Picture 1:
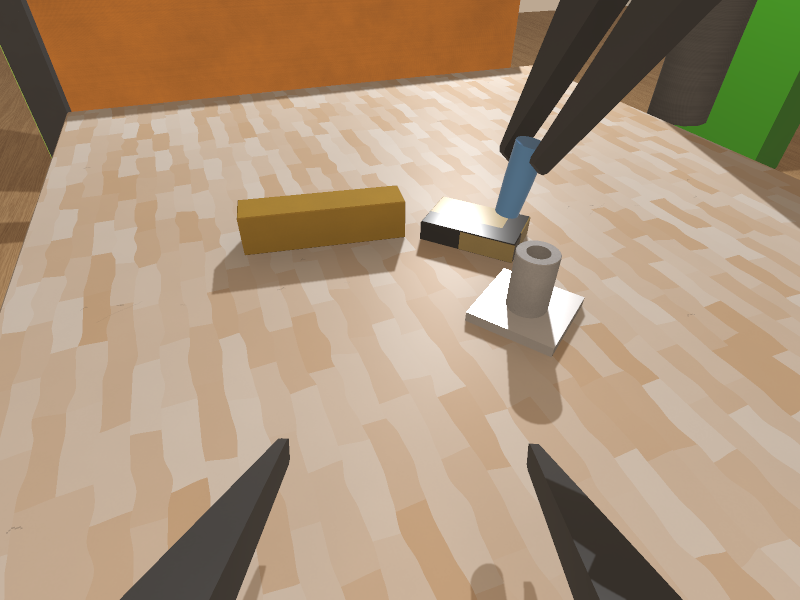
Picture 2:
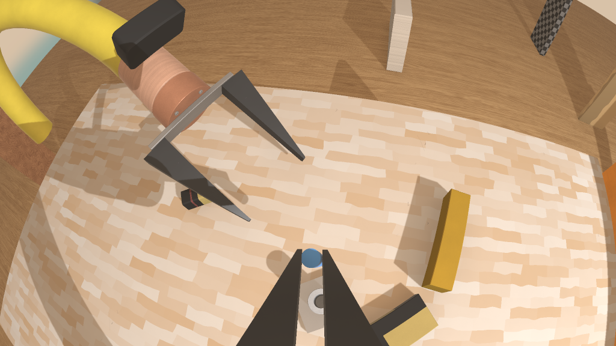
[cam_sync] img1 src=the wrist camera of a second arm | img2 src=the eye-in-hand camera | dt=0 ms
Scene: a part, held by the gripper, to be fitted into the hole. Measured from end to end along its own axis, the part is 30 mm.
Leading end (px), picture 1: (506, 212)
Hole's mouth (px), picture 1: (538, 252)
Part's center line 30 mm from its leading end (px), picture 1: (531, 144)
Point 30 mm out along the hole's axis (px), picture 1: (551, 196)
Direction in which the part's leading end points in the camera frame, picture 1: [-0.18, 0.75, 0.63]
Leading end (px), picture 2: (318, 260)
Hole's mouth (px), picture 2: (320, 301)
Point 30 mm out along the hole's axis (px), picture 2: (319, 300)
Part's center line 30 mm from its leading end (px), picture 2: (310, 258)
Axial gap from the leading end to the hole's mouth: 31.8 mm
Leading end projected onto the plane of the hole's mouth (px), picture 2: (320, 266)
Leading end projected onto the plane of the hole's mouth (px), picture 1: (496, 273)
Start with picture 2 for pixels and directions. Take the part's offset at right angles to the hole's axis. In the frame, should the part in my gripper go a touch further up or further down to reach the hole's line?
down
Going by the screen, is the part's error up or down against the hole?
The error is up on the screen.
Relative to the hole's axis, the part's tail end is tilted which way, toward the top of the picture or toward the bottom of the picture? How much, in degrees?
Down, 7.2 degrees
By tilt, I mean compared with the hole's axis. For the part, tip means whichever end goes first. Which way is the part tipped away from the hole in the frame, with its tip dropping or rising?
rising
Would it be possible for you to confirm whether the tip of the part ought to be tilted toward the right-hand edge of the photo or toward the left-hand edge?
It ought to be tilted toward the left-hand edge.
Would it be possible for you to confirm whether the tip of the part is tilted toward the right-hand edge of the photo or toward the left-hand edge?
It is tilted toward the right-hand edge.
